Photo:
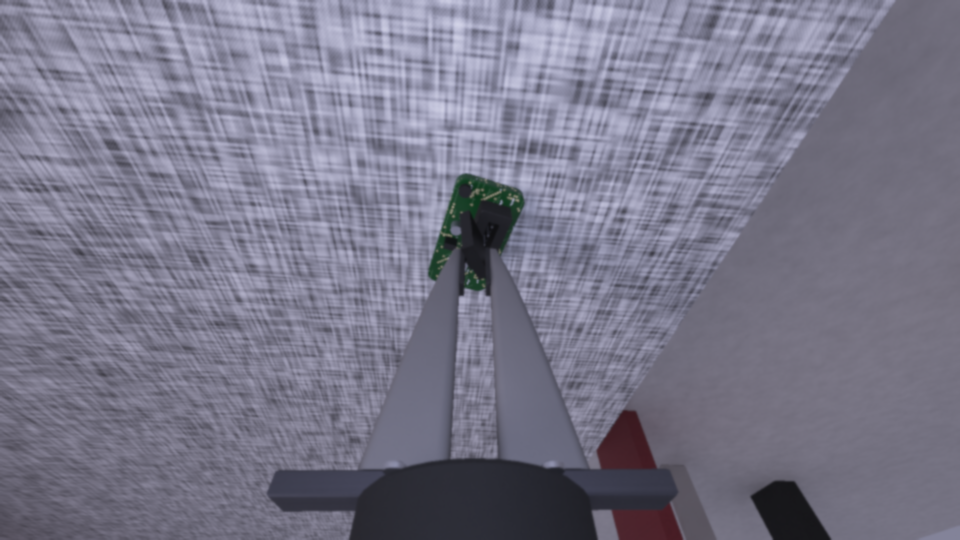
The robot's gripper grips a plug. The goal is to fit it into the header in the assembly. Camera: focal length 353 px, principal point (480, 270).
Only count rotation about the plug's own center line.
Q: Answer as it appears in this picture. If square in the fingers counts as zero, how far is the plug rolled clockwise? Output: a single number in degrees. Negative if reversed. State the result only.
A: -21
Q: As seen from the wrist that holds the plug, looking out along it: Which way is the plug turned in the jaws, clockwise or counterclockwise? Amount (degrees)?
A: Counterclockwise, 21°
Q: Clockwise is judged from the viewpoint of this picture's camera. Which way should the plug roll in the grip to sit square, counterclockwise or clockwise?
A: Clockwise
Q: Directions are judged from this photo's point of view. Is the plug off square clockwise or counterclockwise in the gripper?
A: Counterclockwise
